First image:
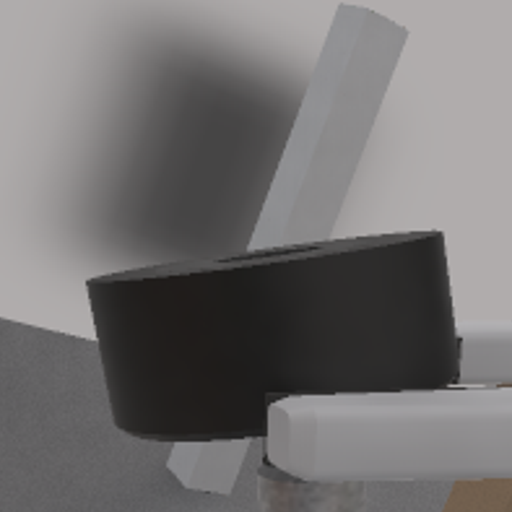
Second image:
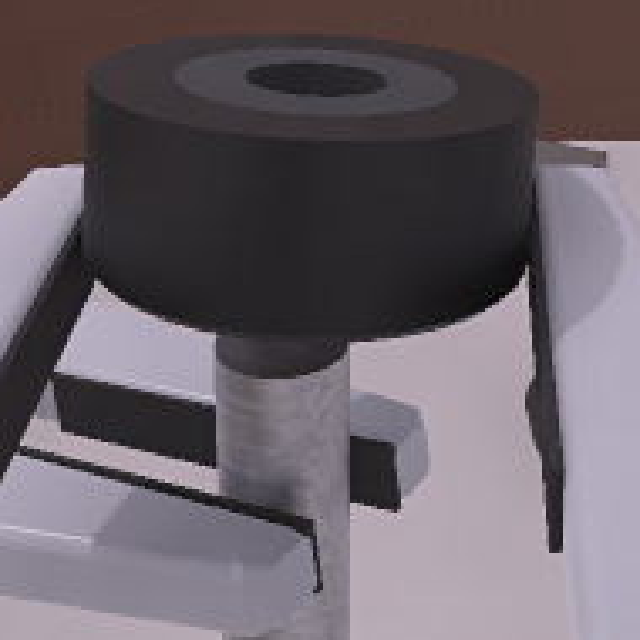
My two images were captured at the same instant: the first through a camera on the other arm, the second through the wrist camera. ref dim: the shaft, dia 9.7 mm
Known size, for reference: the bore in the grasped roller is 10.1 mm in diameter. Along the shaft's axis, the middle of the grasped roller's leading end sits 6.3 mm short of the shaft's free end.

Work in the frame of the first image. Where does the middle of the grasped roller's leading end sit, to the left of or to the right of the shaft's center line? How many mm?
Left, 1.6 mm
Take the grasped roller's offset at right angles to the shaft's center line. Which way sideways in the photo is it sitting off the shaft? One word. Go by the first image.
left
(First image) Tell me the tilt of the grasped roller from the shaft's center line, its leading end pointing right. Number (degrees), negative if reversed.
7
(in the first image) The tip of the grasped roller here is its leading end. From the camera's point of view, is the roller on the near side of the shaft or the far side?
The far side.
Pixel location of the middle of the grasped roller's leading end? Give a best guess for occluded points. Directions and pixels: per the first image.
(291, 398)
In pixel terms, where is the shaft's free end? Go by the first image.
(311, 469)
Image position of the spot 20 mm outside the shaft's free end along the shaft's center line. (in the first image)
(305, 247)
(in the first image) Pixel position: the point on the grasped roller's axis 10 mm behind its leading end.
(273, 289)
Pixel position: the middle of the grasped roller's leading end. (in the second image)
(307, 256)
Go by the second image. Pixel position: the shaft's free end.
(281, 342)
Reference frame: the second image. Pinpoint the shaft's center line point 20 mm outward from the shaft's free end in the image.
(277, 81)
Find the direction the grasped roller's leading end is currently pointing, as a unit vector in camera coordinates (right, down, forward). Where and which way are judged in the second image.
[-0.07, 0.98, 0.16]
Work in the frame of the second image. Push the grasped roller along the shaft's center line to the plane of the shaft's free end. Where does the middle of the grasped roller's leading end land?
(308, 335)
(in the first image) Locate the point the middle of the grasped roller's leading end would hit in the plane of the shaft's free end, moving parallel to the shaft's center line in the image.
(293, 466)
